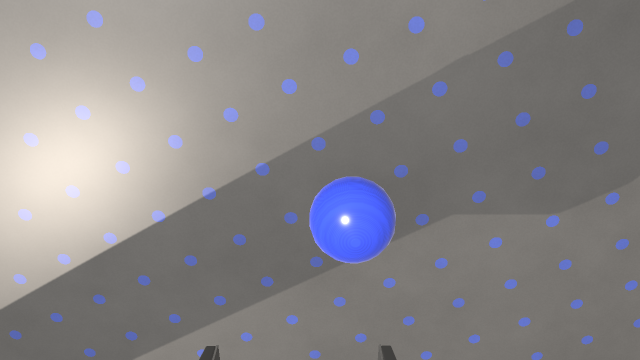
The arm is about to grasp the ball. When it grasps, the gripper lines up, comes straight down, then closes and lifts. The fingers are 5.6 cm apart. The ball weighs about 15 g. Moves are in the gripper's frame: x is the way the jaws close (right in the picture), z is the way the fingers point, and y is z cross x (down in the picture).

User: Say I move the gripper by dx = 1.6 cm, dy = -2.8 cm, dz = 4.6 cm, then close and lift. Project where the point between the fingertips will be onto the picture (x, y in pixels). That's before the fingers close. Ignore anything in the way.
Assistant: (340, 217)

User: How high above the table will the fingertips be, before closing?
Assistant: 1.8 cm

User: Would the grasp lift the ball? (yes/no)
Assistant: yes

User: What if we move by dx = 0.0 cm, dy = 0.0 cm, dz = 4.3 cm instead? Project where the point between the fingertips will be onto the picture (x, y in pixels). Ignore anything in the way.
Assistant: (302, 275)

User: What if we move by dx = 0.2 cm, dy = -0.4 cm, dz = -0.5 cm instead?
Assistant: (302, 356)

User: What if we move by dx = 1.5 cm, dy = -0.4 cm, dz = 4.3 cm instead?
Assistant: (336, 269)
